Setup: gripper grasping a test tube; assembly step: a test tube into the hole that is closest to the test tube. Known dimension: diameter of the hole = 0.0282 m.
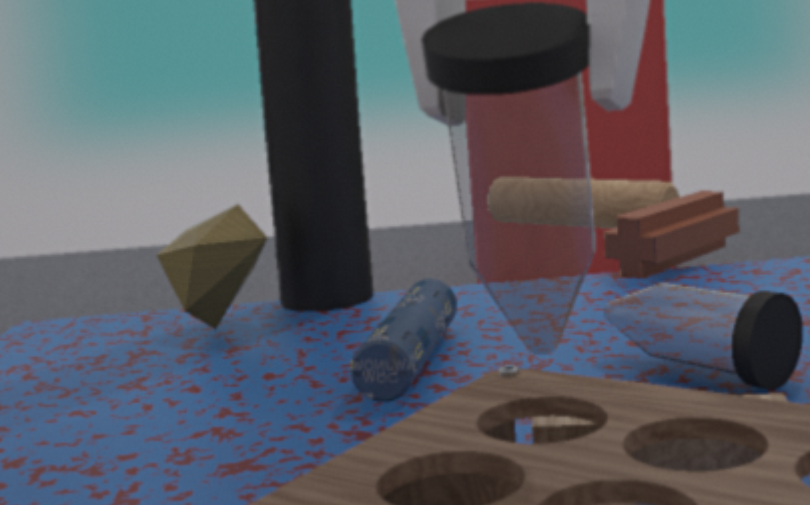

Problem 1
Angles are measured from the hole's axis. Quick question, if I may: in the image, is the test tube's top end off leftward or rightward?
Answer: It is off 3° leftward.

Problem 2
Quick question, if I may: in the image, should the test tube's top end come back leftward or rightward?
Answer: It should come back 3° rightward.

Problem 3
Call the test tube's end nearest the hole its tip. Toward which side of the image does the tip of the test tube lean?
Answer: Right

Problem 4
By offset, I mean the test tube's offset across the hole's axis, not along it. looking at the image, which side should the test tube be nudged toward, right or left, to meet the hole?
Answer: left

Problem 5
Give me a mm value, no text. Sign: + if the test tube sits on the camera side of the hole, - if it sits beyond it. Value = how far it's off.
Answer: 7.7

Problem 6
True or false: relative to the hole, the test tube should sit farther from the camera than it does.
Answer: True

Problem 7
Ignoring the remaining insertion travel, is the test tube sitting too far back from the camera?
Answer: No.

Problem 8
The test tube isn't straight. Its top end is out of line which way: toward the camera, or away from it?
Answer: toward

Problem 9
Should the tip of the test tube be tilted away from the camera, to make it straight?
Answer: No
